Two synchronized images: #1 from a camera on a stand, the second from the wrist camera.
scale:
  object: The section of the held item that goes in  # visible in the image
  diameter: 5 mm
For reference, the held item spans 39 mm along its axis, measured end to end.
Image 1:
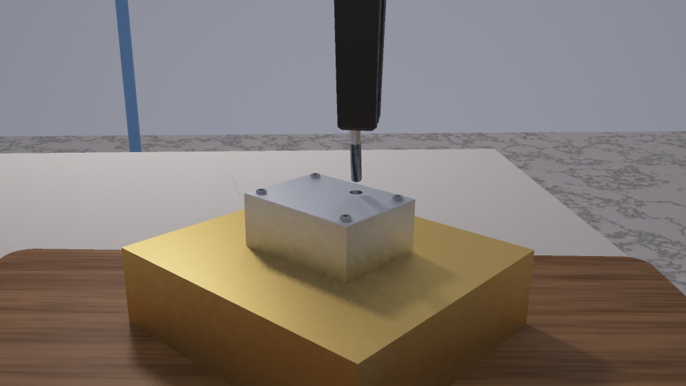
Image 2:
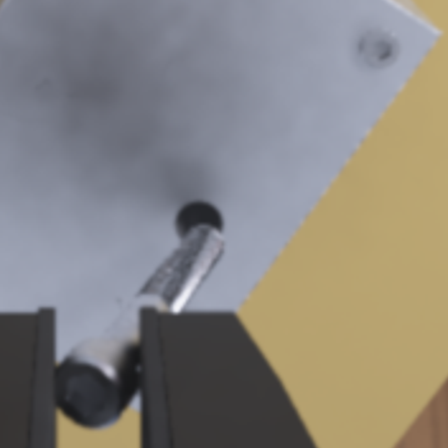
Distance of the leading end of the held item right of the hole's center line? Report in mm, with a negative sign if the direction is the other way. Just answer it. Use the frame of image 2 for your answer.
+0.3
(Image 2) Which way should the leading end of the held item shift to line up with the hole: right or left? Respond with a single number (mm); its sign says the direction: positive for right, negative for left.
-0.3
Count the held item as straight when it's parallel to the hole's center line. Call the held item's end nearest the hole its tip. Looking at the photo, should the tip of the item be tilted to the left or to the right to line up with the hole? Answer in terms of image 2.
To the left.
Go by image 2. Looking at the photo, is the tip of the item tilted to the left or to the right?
To the right.
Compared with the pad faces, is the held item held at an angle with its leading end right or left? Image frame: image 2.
right
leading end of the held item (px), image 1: [356, 179]
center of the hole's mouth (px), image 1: [356, 192]
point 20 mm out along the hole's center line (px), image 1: [356, 149]
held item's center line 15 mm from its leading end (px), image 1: [355, 152]
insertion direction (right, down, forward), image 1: [-0.01, 0.95, 0.31]
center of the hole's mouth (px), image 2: [198, 224]
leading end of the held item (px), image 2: [205, 244]
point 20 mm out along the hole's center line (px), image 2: [212, 293]
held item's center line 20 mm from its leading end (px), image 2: [150, 313]
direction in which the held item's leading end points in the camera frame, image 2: [0.37, -0.20, 0.91]
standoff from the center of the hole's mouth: 6.1 mm
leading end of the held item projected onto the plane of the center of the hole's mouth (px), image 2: [201, 224]
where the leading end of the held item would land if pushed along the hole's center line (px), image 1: [356, 192]
